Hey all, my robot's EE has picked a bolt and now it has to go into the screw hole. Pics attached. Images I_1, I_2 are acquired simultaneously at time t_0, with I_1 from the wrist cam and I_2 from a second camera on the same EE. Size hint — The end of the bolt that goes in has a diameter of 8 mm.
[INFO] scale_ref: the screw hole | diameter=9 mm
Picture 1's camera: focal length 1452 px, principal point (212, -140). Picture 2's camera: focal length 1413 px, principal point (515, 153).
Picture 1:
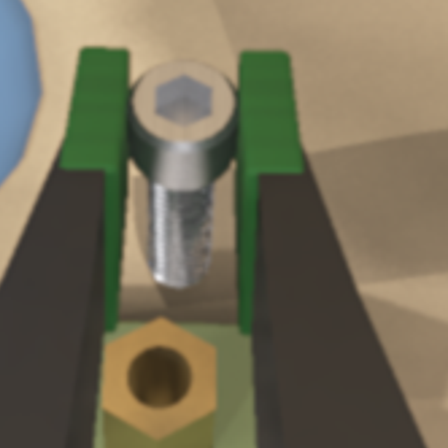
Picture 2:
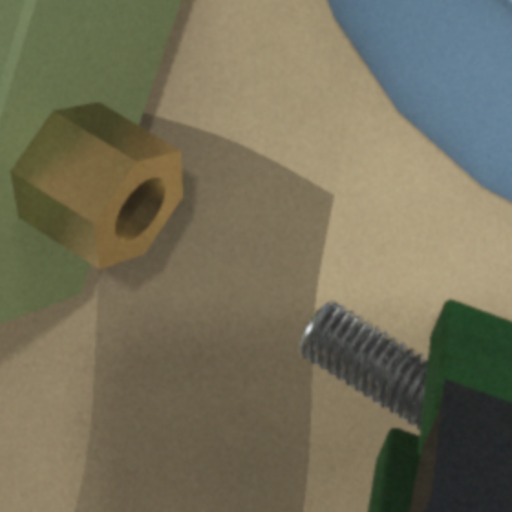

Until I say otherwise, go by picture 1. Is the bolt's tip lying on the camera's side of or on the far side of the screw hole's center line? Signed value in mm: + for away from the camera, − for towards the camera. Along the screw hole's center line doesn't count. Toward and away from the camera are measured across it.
2.2
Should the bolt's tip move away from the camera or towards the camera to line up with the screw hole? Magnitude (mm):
towards, 2.2 mm
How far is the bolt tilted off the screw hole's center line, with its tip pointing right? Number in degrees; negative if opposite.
0
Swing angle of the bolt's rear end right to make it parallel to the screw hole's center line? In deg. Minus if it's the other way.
0
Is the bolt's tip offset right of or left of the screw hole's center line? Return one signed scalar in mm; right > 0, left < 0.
2.2
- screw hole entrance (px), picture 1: (159, 376)
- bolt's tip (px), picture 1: (179, 259)
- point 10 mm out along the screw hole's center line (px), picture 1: (160, 341)
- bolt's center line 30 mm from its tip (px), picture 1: (183, 117)
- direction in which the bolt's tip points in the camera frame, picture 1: [-0.03, 0.71, 0.70]
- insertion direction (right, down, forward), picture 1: [-0.03, 0.71, 0.70]
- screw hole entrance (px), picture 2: (140, 209)
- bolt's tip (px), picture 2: (317, 327)
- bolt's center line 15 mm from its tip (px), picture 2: (419, 391)
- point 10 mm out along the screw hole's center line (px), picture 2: (203, 248)
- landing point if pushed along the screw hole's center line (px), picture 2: (146, 221)
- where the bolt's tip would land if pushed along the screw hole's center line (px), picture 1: (176, 361)
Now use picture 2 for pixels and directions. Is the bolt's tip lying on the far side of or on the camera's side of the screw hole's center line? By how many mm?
far side, 3.0 mm
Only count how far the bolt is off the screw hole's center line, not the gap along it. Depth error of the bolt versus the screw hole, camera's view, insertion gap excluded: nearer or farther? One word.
farther
